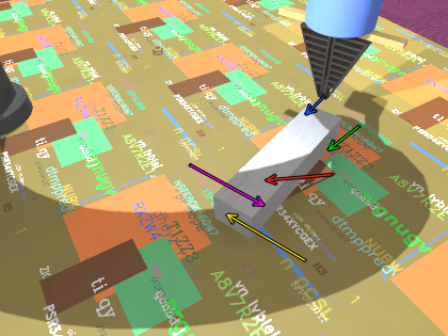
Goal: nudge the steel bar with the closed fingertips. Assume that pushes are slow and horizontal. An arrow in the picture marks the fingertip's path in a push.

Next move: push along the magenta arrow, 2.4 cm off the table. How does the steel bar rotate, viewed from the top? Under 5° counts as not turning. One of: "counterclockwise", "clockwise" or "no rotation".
counterclockwise
